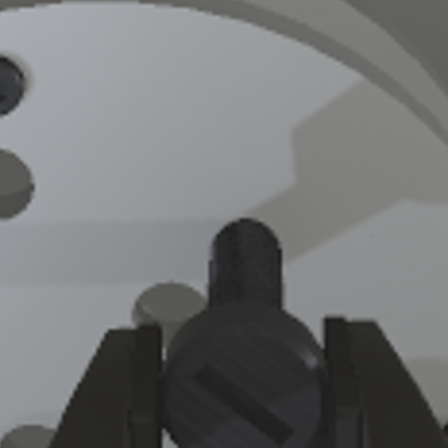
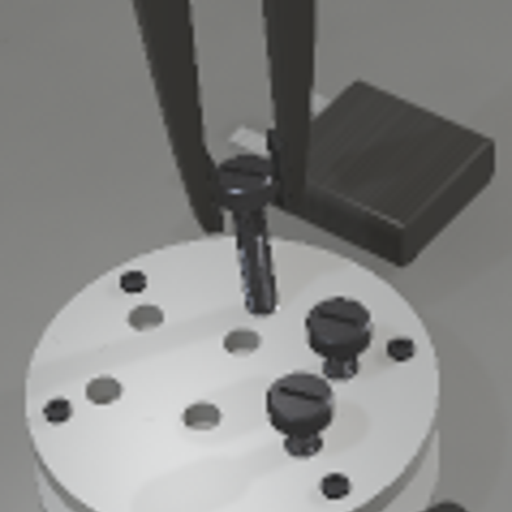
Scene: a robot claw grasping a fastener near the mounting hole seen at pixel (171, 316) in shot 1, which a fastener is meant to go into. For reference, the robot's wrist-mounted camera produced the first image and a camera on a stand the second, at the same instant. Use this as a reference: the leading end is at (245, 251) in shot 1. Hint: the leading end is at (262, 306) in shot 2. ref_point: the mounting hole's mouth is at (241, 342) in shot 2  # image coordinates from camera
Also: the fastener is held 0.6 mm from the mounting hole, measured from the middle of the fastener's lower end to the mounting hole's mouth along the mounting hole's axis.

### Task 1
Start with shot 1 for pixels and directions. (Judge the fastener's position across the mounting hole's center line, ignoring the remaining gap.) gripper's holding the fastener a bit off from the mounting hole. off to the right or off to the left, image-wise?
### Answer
to the right
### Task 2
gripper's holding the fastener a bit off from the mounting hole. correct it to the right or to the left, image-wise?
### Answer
to the left
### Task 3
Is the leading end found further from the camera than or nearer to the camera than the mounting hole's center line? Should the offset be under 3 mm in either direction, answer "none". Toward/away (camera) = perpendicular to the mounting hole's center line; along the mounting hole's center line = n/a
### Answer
nearer
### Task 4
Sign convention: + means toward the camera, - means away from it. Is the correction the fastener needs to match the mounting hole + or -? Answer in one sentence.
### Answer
The correction is -.
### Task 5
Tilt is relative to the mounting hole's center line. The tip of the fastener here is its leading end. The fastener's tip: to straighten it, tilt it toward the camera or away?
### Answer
Toward, by 7°.
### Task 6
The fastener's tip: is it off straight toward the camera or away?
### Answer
Away, by 7°.
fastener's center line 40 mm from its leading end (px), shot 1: (243, 399)
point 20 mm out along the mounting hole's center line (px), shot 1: (167, 409)
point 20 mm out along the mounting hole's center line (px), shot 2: (237, 283)
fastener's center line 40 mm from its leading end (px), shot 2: (243, 176)
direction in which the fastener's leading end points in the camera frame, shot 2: [0.14, 0.81, 0.57]
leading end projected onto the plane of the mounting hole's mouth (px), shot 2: (262, 308)
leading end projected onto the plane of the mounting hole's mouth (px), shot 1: (245, 248)
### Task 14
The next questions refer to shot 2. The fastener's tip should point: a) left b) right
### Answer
a
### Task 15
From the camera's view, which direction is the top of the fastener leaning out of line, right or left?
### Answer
Left
